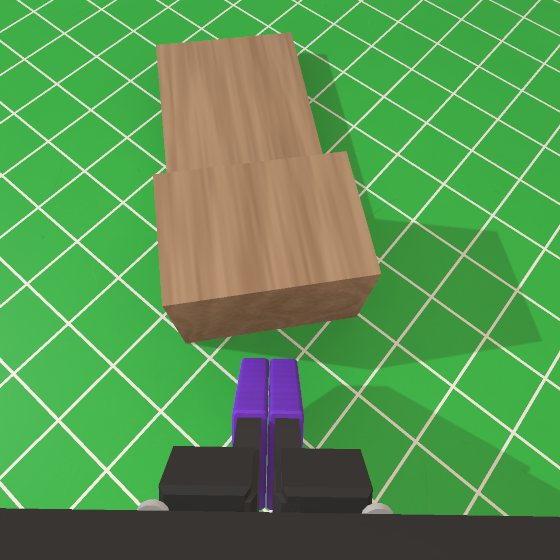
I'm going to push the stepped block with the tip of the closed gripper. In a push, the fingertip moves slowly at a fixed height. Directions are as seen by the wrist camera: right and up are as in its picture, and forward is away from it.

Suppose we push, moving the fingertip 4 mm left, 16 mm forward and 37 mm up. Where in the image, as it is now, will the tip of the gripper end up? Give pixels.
(258, 270)

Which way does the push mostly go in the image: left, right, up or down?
up

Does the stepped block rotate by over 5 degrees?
No.

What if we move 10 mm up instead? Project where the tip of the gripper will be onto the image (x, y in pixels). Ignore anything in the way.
(268, 363)

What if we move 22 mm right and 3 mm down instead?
(345, 410)

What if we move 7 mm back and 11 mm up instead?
(267, 363)

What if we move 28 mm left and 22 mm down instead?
(170, 473)

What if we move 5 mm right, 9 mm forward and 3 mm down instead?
(286, 401)

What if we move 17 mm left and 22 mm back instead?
(195, 424)
